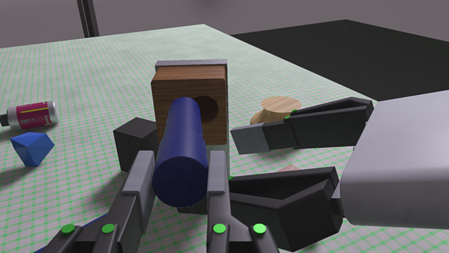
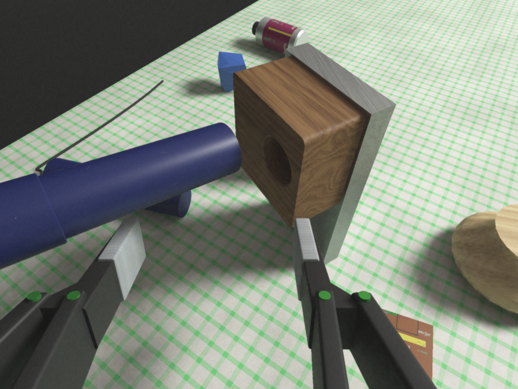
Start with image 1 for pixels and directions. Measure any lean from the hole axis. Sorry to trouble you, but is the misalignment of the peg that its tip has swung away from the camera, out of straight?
Yes
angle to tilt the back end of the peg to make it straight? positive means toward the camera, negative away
-9°
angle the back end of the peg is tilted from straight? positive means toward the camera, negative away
+9°
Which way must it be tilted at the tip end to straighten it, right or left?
right
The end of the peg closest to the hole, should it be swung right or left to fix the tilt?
It should be swung right.
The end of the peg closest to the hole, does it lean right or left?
It leans left.
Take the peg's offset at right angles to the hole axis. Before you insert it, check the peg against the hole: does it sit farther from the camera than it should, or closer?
Closer
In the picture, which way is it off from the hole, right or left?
left
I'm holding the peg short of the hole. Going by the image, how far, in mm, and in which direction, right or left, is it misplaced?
15.9 mm, left
